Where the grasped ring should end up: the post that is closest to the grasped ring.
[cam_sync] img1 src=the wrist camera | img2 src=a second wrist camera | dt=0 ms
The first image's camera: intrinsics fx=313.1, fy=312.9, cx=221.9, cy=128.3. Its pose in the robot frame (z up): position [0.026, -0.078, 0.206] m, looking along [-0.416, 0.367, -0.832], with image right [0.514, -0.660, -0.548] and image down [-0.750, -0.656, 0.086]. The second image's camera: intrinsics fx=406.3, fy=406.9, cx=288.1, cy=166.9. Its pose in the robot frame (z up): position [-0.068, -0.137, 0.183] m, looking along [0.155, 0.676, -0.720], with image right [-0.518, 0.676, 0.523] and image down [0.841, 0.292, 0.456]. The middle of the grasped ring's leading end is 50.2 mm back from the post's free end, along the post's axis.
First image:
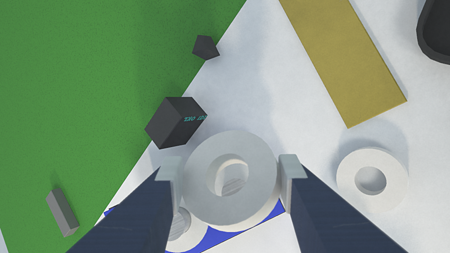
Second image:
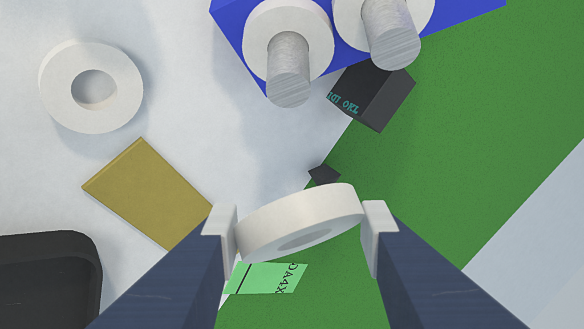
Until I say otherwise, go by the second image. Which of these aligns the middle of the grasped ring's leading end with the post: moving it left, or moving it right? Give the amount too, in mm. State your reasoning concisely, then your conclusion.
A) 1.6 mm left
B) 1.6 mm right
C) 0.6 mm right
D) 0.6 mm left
Leading end at (293, 210), post at (288, 91)
Gap along the axis ≈ 50.2 mm
Pushed straight on, it lands at (292, 100)
Its miss has a component of 4.2 px right
Scale that way ≈ 2.66 px/mm
Offset = 4.2 / 2.66 = 1.6 mm
So: A
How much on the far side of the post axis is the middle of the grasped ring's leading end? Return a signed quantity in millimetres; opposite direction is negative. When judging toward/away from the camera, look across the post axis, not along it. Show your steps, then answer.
Leading end at (293, 210), post at (288, 91)
Gap along the axis ≈ 50.2 mm
Pushed straight on, it lands at (292, 100)
Its miss has a component of 9.6 px away from the camera
Scale that way ≈ 2.09 px/mm
Offset = 9.6 / 2.09 = 4.6 mm
So: 4.6
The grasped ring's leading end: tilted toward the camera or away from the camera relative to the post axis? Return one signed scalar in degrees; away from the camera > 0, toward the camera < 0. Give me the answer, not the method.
-21
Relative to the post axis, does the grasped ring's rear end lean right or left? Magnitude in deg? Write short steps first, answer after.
Leading end at (293, 210)
10 mm back along its center line: (305, 242)
If it were straight, that would be at (294, 239)
The difference has a component of 11.6 px right
At about 3.48 px/mm, that's 11.6 / 3.48 = 3.3 mm
Its rear end leans asin(3.3 / 10) = 19° that way, so its leading end points left
So: right, 19°
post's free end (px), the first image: (236, 193)
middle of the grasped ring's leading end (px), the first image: (234, 183)
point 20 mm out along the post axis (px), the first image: (237, 194)
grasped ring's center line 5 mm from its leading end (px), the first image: (230, 178)
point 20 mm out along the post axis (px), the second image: (288, 128)
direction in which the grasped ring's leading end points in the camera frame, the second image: [-0.34, -0.88, 0.32]
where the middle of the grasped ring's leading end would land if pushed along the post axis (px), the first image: (233, 185)
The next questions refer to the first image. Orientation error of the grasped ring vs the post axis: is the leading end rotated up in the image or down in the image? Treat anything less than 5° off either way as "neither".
down
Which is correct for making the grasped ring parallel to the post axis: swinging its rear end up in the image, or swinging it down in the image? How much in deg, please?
down, 20°
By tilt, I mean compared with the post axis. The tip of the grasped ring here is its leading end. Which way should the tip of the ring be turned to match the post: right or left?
Left
